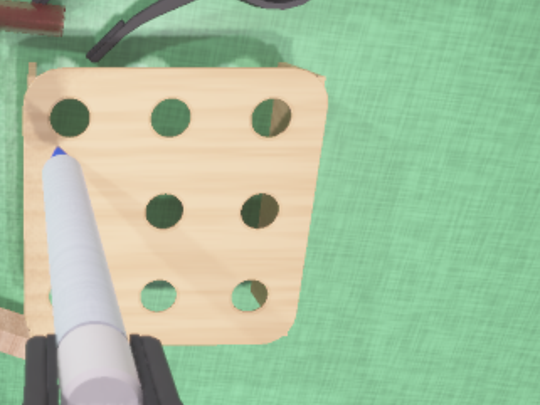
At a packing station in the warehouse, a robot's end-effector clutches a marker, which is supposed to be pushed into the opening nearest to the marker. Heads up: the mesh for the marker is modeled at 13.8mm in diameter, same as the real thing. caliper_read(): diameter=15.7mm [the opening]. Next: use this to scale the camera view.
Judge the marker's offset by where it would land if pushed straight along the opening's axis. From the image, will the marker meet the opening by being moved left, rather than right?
No

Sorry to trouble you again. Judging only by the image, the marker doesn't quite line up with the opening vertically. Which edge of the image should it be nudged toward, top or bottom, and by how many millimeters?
Top, 11 mm
